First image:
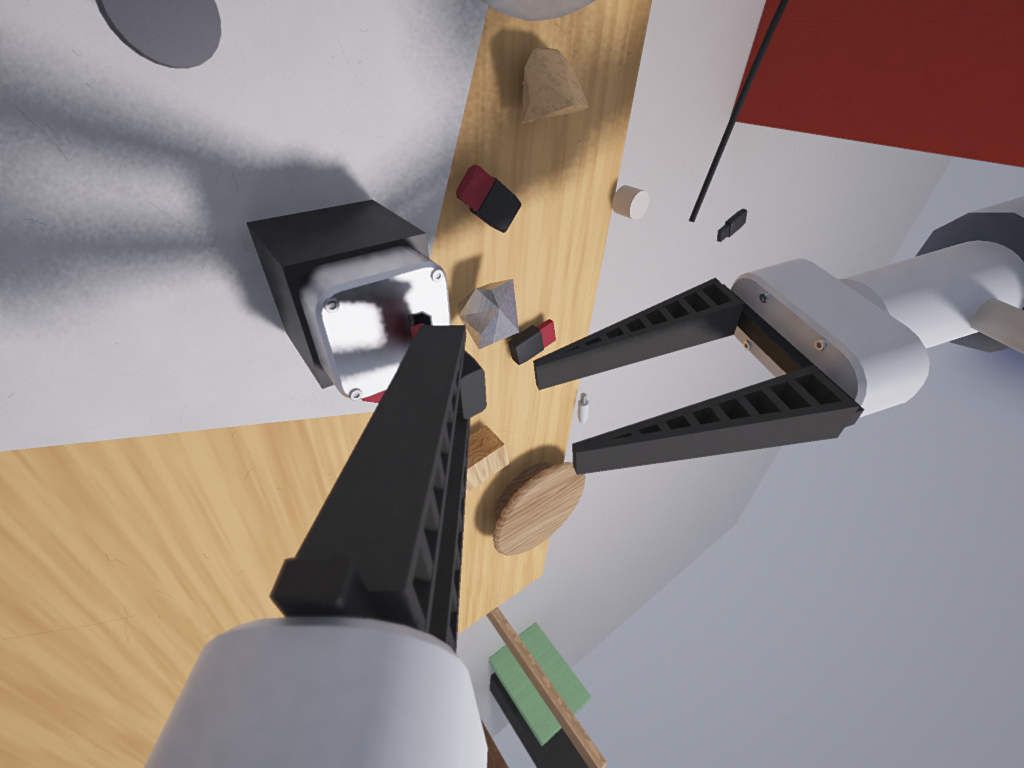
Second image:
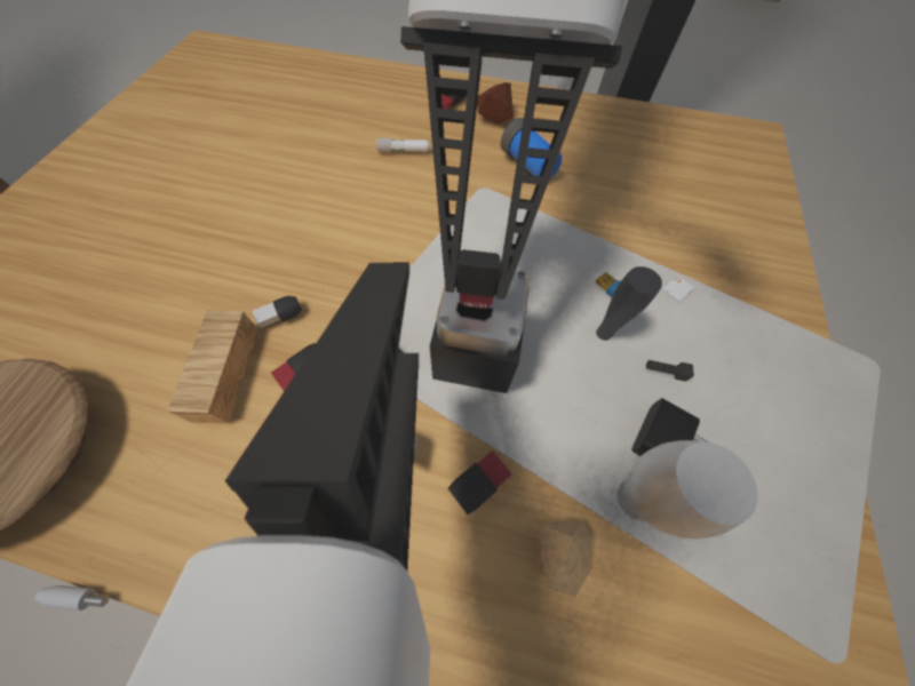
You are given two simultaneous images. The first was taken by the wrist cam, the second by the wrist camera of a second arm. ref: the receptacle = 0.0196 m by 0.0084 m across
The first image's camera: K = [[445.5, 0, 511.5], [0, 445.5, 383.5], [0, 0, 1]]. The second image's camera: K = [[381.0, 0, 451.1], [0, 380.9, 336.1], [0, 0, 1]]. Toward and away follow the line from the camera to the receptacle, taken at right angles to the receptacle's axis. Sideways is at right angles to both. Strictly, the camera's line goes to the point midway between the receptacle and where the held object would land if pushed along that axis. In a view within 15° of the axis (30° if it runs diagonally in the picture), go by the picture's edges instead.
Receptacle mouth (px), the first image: [422, 334]
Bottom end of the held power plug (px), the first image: [422, 343]
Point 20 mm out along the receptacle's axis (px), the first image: [448, 358]
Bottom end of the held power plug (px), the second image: [475, 301]
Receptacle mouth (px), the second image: [473, 312]
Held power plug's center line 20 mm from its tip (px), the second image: [477, 279]
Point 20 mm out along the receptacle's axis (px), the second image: [476, 292]
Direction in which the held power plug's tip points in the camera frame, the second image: [0.02, 0.47, 0.88]
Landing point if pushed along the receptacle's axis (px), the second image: [475, 307]
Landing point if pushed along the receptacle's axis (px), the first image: [415, 336]
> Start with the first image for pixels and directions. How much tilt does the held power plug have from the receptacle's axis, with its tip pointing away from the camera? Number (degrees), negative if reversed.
-1
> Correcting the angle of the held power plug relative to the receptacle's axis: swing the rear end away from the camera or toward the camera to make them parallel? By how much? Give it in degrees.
1° toward
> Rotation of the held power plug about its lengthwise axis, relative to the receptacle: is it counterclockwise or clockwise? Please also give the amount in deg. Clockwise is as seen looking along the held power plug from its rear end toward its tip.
2° counterclockwise
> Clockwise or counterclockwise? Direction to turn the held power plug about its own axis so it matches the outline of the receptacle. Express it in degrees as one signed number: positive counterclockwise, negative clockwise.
-2
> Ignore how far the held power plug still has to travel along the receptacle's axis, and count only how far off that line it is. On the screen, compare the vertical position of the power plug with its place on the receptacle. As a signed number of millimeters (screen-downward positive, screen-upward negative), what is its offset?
+3 mm
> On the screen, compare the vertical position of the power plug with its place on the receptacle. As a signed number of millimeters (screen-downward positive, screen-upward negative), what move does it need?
-3 mm
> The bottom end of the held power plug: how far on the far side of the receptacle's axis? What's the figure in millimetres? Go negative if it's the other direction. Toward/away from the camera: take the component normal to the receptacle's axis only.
-2
